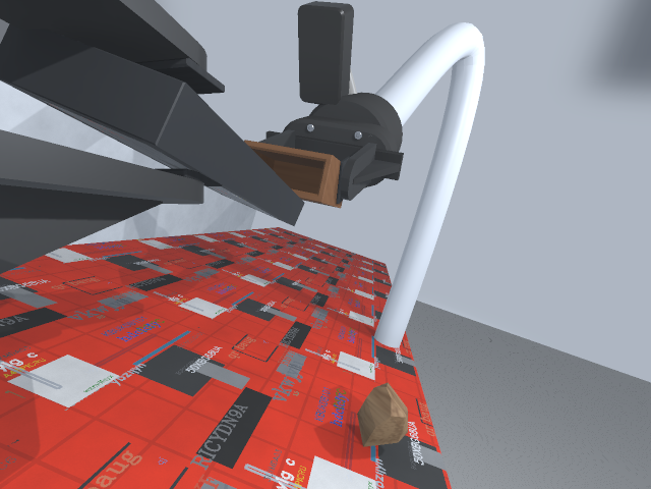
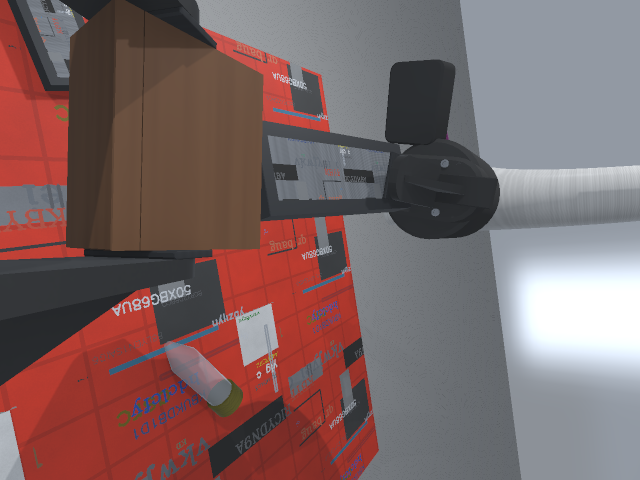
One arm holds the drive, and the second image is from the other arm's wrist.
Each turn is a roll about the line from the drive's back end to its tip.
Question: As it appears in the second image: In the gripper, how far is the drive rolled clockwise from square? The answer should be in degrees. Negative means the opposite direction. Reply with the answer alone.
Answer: -21
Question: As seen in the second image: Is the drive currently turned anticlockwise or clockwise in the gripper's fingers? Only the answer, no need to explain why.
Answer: anticlockwise
